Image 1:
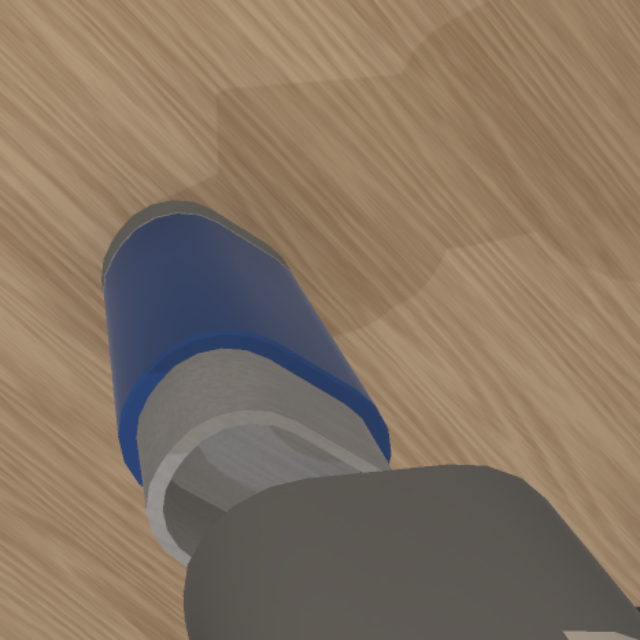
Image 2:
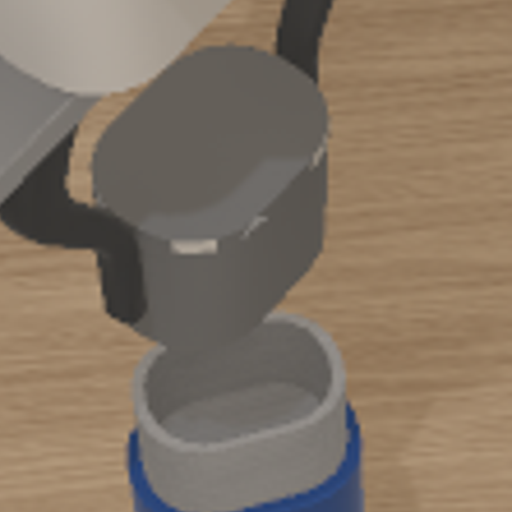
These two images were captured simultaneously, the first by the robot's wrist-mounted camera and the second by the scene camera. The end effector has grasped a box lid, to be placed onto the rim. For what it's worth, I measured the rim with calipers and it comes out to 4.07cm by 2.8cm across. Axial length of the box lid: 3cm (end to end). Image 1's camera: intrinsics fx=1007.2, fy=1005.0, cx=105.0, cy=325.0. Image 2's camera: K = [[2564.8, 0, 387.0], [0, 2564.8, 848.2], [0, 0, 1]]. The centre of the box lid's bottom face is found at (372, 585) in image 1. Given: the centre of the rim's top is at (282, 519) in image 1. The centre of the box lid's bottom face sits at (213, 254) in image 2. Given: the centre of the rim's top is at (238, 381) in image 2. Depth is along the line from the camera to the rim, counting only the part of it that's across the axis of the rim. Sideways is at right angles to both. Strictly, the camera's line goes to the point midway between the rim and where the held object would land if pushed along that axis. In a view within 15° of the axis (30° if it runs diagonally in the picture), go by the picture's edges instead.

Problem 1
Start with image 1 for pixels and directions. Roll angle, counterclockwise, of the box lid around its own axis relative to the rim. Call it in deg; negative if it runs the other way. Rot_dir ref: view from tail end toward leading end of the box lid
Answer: 37

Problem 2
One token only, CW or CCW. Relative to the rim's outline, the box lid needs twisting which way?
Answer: CW

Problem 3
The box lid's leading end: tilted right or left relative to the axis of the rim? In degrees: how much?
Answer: 1° left

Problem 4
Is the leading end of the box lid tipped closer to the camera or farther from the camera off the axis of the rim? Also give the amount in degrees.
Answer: 3° closer

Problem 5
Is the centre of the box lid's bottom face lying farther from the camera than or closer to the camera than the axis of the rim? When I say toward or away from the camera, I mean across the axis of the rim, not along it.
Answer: Closer

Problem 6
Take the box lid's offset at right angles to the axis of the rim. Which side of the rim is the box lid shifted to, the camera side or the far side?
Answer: The camera side, 6 mm.

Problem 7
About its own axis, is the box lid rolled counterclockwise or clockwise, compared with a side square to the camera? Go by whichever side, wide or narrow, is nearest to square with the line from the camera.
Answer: Clockwise
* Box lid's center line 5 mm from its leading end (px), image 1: (386, 613)
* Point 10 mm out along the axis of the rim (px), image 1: (297, 560)
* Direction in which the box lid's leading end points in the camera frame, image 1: [-0.06, -0.41, 0.91]
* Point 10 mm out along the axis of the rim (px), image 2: (235, 349)
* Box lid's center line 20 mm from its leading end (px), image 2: (211, 181)
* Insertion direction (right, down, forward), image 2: [0.00, 0.43, 0.90]
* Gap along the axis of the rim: 27 mm
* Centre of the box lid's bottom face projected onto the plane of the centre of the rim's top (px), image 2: (222, 343)
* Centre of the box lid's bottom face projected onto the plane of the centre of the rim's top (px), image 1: (319, 470)
